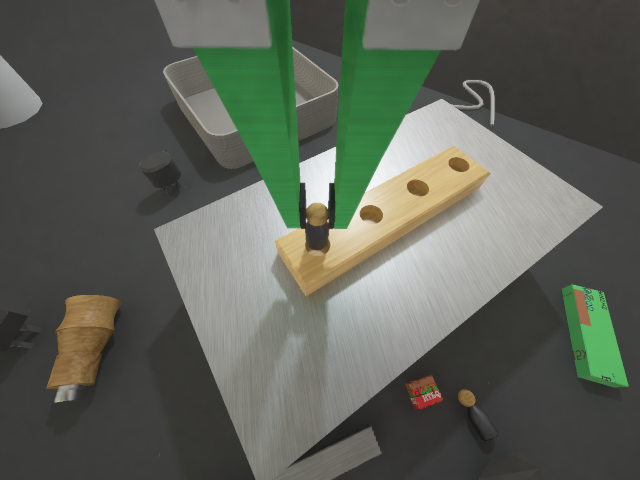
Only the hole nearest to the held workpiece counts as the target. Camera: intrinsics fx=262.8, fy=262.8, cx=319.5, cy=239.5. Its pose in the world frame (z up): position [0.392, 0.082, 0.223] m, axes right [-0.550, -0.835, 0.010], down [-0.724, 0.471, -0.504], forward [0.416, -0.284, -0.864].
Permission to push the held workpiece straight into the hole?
Yes. It's lined up and straight, so slide it straight in.
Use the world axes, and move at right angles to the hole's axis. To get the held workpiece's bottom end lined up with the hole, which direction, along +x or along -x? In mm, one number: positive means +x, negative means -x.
-0.1
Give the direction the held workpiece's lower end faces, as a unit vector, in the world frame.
[0.00, 0.00, -1.00]
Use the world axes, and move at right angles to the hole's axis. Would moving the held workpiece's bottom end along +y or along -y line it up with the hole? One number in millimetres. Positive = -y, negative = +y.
0.3
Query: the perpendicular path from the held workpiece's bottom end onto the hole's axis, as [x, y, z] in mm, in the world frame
[-0.1, -0.3, 0.0]
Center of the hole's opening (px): (317, 244)
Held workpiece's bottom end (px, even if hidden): (317, 240)
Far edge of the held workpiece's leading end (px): (317, 232)
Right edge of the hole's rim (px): (330, 244)
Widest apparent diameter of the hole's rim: 25 px
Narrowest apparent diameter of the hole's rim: 22 px
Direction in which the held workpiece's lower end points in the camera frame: [-0.01, 0.50, 0.86]
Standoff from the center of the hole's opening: 4.5 mm
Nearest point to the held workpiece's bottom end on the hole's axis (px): (317, 240)
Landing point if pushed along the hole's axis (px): (317, 244)
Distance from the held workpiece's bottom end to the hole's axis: 0.4 mm
